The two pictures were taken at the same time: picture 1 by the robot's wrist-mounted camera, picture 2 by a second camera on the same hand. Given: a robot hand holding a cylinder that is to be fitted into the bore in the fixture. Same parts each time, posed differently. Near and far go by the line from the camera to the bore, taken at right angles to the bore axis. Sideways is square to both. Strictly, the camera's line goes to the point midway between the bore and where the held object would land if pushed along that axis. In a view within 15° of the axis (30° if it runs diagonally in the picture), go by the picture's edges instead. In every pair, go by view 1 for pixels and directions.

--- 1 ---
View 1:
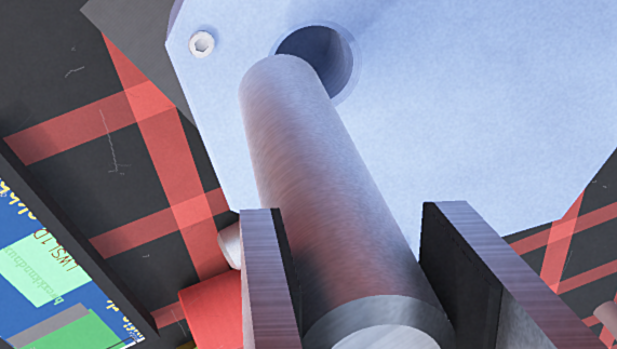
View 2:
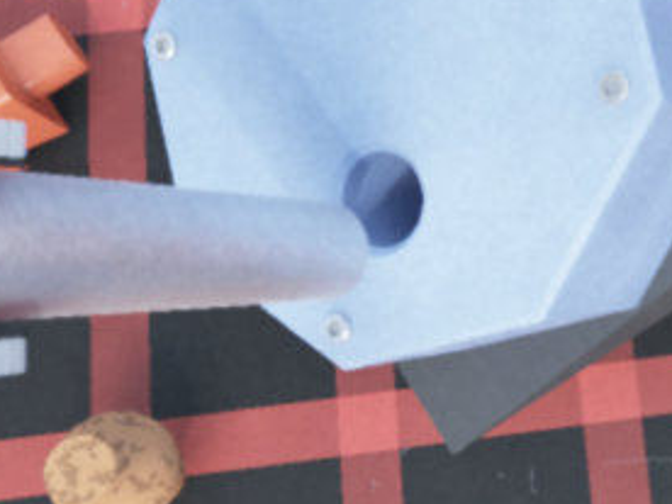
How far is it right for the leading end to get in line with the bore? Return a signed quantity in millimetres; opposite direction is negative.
8.5
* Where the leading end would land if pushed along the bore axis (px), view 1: (271, 74)

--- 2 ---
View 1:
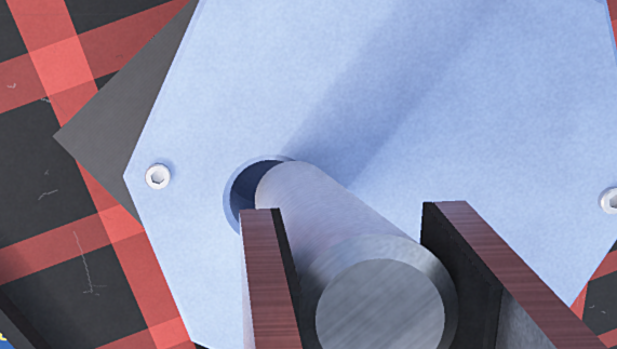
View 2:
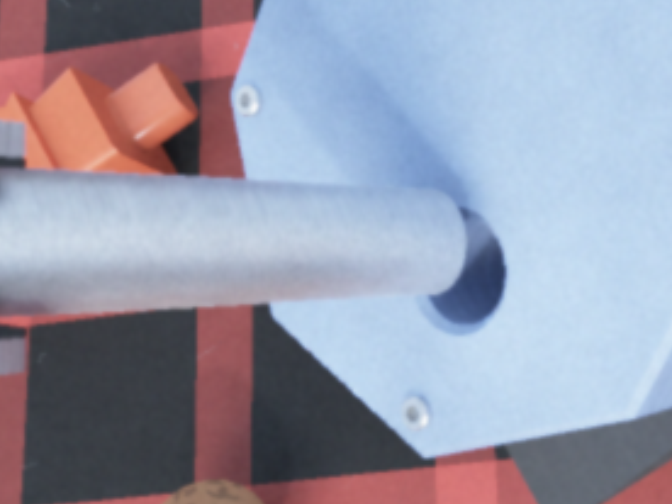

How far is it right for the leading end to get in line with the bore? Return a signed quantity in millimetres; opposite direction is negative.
-4.8
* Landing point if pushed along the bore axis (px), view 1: (292, 195)
